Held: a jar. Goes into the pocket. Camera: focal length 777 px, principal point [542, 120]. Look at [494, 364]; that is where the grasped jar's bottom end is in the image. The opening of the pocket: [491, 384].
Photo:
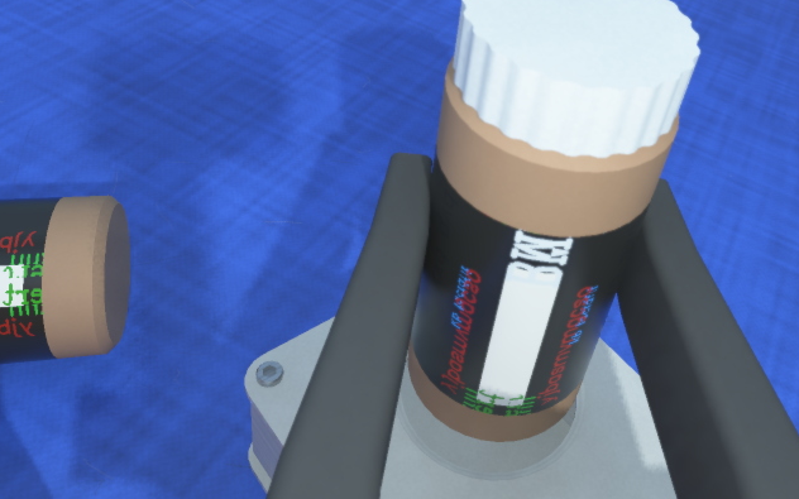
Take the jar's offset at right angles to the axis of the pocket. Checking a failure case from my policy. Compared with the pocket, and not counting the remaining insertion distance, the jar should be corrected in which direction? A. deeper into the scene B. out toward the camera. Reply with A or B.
B
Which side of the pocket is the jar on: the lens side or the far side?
the far side
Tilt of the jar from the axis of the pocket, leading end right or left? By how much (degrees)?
right, 1°
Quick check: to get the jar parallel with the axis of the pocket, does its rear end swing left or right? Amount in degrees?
right, 1°
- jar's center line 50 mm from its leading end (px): [535, 204]
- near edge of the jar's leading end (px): [475, 434]
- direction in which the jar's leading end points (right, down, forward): [-0.18, 0.77, 0.61]
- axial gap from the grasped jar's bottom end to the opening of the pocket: 5.9 mm
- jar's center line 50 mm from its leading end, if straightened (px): [539, 203]
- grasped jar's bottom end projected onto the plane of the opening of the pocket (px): [490, 379]
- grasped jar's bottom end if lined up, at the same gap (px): [495, 369]
